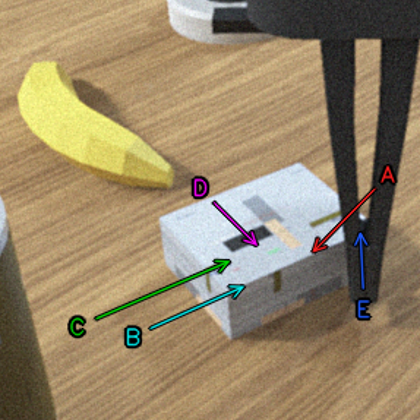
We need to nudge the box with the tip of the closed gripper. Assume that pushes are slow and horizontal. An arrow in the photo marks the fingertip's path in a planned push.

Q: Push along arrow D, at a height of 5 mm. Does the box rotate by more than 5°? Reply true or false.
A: false
